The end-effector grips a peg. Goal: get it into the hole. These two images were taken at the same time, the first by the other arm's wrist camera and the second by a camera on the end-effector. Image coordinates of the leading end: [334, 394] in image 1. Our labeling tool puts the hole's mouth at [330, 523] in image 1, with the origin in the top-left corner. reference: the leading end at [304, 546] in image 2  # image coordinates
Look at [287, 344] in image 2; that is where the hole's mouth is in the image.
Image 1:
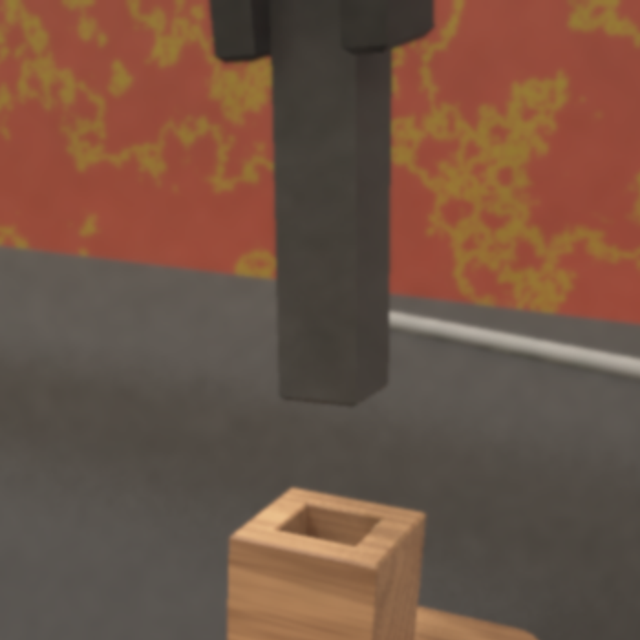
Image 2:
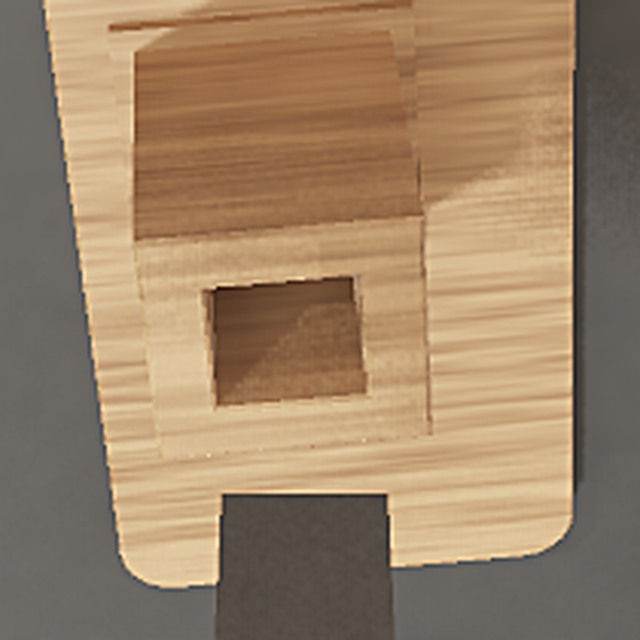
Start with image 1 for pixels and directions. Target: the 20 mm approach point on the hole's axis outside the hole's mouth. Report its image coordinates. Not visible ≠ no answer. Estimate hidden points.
[338, 384]

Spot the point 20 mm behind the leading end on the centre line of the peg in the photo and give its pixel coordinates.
[333, 241]

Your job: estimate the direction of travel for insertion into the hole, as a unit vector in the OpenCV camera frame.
[-0.01, 0.93, 0.36]

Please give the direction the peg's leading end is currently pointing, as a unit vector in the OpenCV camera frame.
[0.05, 0.94, 0.34]

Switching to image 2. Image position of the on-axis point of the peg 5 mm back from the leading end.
[304, 604]

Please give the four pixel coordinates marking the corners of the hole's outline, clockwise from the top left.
[204, 291], [361, 277], [368, 396], [217, 409]

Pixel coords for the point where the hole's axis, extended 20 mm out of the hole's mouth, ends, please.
[304, 545]

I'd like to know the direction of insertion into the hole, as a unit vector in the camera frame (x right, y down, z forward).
[-0.06, -0.49, 0.87]

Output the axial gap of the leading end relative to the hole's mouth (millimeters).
19.0

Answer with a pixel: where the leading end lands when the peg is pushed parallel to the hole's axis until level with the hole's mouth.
[288, 356]

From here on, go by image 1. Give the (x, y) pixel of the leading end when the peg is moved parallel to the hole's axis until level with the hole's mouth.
[327, 526]

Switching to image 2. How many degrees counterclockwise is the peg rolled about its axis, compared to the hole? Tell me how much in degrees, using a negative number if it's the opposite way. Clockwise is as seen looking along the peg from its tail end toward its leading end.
-3.4

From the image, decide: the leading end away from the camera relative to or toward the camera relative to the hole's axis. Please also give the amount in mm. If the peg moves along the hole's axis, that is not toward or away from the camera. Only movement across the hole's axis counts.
1.2 mm away

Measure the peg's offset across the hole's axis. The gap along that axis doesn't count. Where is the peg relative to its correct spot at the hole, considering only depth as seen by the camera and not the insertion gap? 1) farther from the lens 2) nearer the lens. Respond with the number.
1

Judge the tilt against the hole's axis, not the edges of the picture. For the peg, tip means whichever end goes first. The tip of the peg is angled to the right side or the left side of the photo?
It is angled to the right side.

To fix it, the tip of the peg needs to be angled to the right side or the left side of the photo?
It needs to be angled to the left side.
